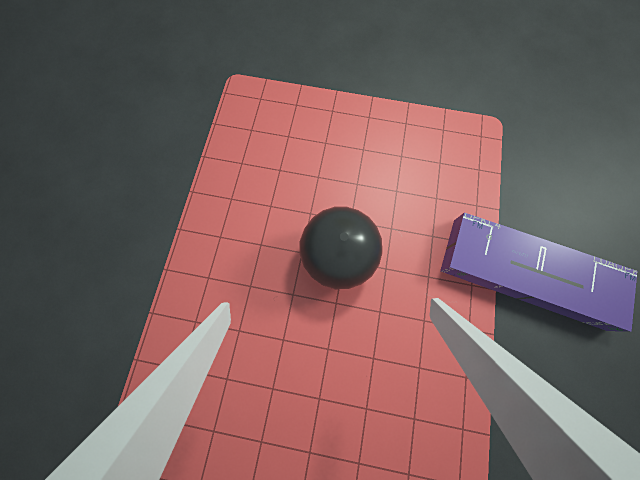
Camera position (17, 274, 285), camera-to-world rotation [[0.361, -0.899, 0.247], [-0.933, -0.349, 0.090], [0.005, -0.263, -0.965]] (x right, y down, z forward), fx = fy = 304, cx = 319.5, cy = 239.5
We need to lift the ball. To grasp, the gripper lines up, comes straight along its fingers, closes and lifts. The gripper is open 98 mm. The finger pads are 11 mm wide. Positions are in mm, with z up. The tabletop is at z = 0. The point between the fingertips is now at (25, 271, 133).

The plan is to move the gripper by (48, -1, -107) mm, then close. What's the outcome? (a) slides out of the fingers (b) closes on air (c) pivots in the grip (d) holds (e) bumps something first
d

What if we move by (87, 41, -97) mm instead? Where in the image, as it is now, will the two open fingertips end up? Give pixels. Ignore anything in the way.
(261, 203) and (372, 201)

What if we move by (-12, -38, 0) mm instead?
(293, 365) and (501, 360)

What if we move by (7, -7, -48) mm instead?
(265, 308) and (417, 305)

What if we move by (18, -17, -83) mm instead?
(290, 301) and (419, 298)
